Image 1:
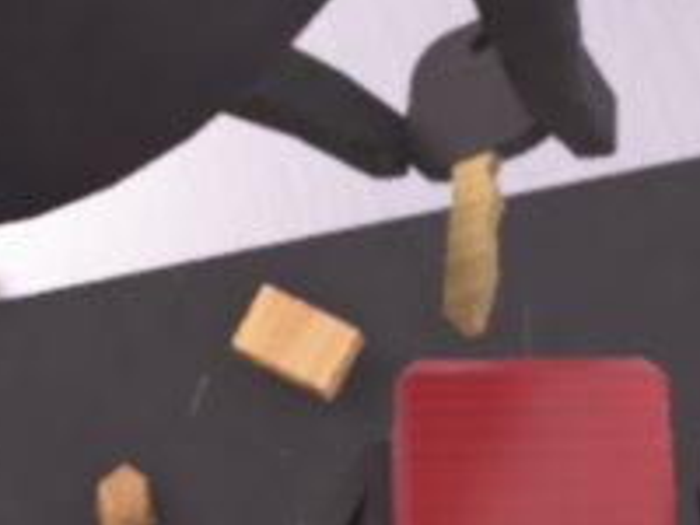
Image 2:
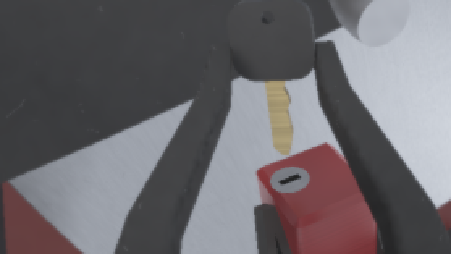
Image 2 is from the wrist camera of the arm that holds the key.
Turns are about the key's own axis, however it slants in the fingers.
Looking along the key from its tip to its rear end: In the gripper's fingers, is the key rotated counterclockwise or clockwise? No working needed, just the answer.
counterclockwise
